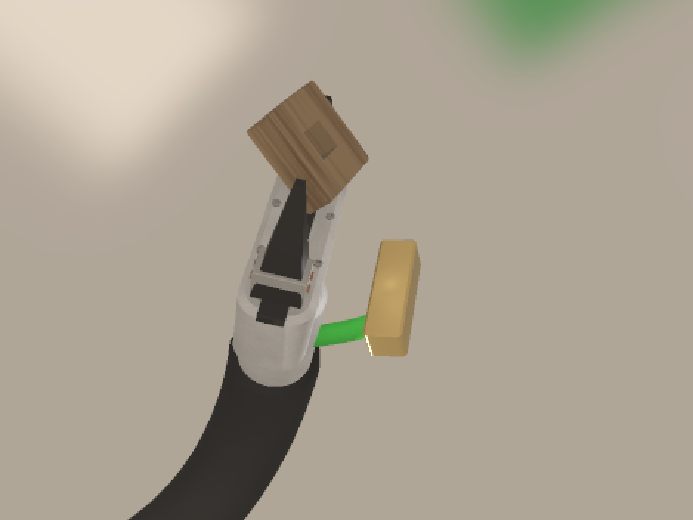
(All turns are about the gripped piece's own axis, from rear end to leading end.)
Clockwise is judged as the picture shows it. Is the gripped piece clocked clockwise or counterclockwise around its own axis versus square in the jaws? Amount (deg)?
20 degrees clockwise
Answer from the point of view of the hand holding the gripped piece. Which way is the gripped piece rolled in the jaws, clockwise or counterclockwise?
counterclockwise
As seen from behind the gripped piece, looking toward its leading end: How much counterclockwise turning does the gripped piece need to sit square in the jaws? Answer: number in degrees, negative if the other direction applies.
-20
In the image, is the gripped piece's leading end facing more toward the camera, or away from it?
toward
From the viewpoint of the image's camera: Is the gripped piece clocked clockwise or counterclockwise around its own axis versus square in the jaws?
clockwise
